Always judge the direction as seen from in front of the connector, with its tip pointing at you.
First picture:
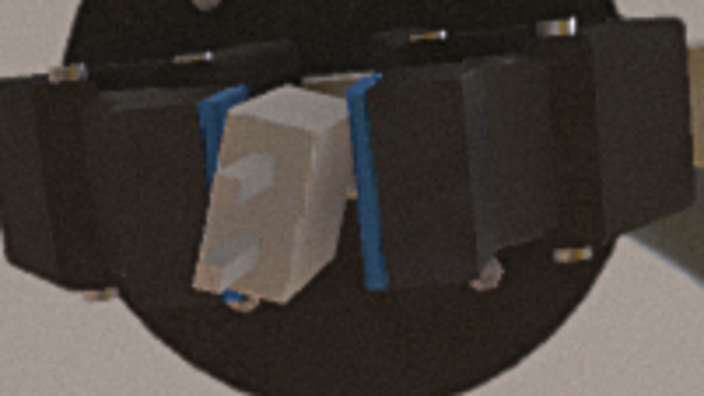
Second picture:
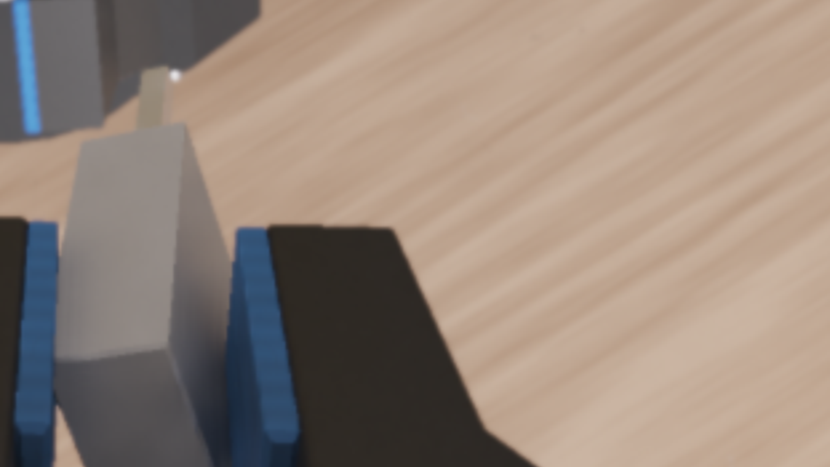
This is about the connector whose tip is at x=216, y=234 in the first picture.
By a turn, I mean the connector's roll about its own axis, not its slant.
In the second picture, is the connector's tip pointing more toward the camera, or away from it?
Away
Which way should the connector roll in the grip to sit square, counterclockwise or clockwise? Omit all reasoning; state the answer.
Counterclockwise
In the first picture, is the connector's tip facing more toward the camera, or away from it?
Toward
